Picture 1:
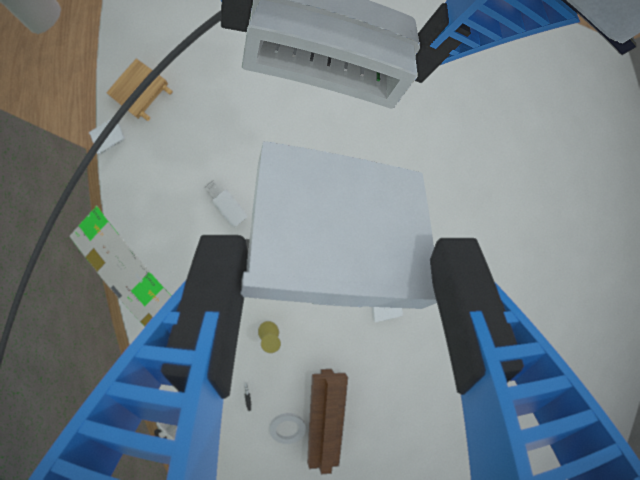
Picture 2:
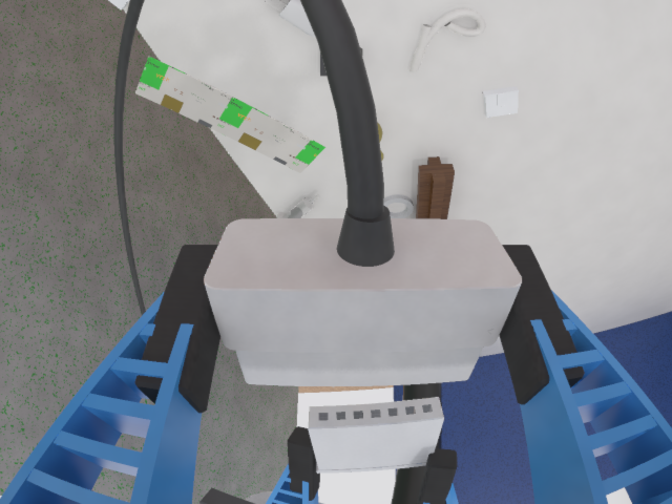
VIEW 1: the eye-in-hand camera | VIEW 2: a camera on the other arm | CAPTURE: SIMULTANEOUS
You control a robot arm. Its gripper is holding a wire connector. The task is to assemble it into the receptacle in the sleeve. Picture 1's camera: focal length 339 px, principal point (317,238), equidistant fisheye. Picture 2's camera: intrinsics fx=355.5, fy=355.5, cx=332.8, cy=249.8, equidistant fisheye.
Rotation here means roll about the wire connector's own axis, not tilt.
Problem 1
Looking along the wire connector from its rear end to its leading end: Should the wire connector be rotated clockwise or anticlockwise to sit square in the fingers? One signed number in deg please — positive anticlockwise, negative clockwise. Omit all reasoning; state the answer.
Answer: +16
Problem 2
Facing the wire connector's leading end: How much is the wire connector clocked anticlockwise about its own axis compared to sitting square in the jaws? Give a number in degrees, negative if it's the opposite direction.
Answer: +16
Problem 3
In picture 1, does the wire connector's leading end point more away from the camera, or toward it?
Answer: away
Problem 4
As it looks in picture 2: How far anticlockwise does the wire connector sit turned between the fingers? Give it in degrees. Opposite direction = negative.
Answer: +16
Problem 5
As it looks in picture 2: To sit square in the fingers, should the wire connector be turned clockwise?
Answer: yes
